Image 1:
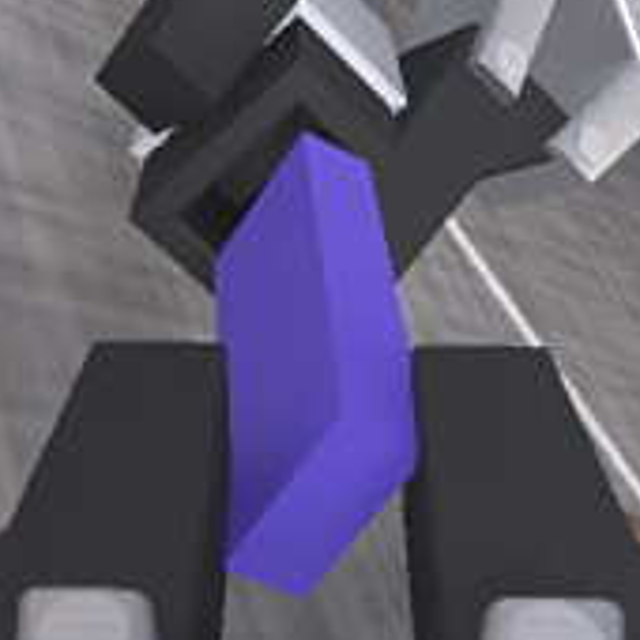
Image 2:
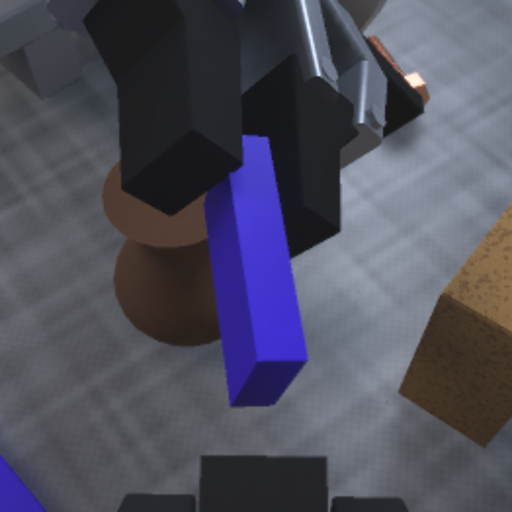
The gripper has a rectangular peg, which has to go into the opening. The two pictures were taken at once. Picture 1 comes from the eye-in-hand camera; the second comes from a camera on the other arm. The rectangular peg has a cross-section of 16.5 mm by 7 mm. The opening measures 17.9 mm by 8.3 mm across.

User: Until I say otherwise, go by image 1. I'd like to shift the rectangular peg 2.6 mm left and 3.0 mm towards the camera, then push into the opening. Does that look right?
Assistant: Not yet. That move goes the wrong way. Swing the rectangular peg's tail end 4° left and 9° towards the camera, pivoting on its tip. Twist it 15° clockwise, as seen from its tail end. Move the rectangular peg 2.6 mm left and 3.0 mm away from the camera. Then slide it straight in.

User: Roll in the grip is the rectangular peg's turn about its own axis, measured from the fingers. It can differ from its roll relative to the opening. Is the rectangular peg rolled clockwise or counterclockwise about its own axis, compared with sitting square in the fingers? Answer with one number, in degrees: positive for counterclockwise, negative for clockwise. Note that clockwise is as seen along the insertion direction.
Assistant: -31

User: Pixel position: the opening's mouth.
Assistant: (264, 191)

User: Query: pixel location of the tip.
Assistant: (289, 213)

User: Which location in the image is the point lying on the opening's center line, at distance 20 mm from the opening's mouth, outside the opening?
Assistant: (260, 279)

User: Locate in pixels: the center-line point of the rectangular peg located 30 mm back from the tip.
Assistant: (314, 434)

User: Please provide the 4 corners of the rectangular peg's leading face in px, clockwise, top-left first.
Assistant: (303, 131), (367, 163), (277, 290), (214, 262)

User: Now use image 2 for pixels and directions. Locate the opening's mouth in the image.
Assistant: (263, 474)

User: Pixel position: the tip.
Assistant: (266, 385)

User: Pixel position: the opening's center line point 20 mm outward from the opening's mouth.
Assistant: (265, 343)

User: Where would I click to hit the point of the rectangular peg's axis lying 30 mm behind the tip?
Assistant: (239, 210)

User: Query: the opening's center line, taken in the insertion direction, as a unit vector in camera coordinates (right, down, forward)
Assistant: [-0.02, 0.96, -0.29]

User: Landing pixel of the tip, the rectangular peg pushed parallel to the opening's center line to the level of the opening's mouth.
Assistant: (265, 469)

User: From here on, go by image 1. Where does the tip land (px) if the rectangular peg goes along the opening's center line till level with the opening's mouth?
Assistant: (289, 166)

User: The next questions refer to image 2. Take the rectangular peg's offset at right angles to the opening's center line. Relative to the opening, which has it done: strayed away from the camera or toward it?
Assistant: toward
